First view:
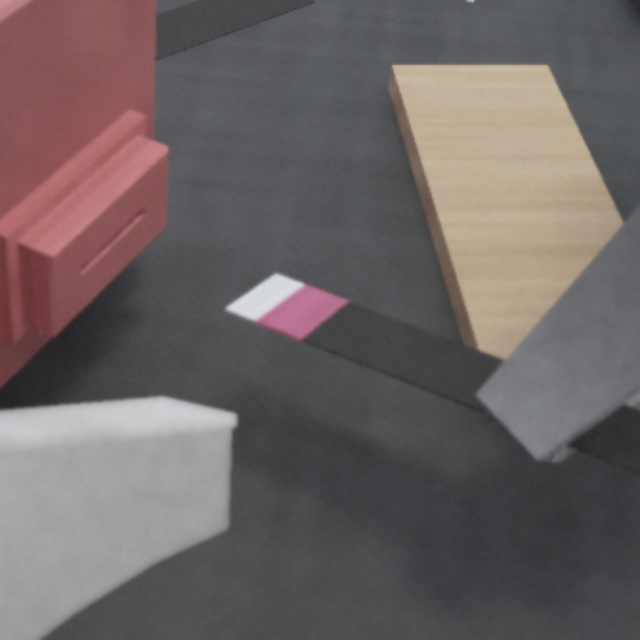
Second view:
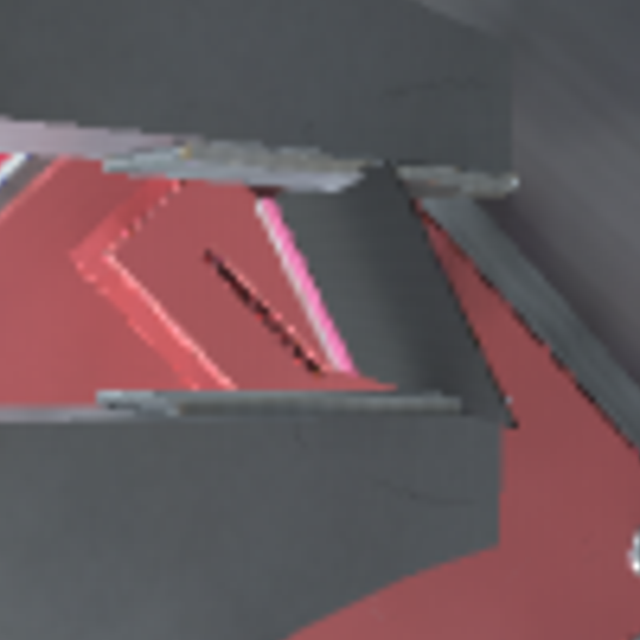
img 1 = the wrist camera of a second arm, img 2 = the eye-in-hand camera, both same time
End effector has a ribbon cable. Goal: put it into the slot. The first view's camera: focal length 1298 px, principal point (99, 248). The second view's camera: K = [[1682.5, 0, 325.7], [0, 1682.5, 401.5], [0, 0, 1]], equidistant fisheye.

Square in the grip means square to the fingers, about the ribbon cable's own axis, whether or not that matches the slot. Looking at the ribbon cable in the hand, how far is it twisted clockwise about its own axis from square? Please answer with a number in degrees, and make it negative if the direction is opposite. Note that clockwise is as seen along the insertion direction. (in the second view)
-28
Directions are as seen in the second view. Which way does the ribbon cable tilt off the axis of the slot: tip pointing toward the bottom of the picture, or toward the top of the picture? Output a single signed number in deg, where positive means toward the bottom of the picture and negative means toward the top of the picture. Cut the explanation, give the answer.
-1
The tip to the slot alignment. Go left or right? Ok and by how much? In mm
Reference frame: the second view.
Right, 1 mm
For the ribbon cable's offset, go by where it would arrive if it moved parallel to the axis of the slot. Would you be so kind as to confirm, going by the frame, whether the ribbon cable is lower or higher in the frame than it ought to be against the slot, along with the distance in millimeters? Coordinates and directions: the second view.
Higher, 2 mm
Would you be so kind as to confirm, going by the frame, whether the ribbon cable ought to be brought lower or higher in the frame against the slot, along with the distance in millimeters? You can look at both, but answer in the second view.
Lower, 2 mm
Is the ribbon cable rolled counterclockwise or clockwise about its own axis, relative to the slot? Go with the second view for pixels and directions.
Clockwise
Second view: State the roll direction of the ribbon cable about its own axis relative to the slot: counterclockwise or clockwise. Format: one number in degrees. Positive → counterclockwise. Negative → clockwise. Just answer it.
-17
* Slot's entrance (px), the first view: (113, 240)
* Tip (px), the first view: (251, 292)
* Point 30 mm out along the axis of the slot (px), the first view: (327, 329)
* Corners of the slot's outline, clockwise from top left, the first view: (82, 268), (143, 209), (143, 214), (82, 273)
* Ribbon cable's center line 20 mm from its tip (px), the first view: (404, 350)
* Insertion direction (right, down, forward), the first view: [-0.83, -0.35, 0.44]
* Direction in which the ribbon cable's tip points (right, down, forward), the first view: [-0.83, -0.32, 0.46]
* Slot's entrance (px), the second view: (265, 313)
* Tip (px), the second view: (296, 284)
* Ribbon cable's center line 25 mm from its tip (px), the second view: (355, 288)
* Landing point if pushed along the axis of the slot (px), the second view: (259, 287)
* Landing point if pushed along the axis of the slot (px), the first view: (122, 238)
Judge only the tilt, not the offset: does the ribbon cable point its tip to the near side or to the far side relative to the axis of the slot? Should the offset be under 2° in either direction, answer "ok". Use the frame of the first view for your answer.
ok
